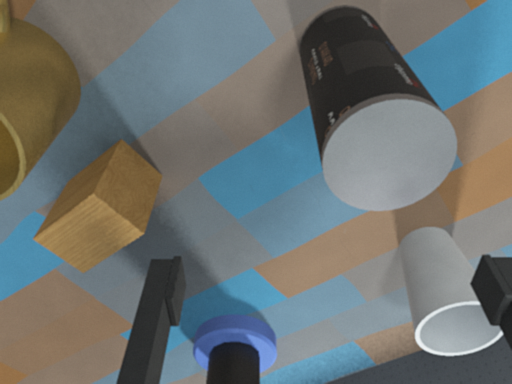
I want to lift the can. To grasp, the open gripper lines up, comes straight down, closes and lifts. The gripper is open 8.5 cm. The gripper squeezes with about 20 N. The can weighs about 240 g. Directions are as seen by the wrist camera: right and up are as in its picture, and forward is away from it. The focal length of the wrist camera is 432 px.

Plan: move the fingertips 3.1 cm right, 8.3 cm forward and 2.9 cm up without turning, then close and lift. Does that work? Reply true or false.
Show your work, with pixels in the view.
Open fingertips: [276, 180] and [452, 178]
Their height above the table: 11.0 cm
Way in: clear.
The fingers overlap it by 2.4 cm from their tips.
They meet a corner or a slope.
That's too steep for friction to hold.
Answer: false
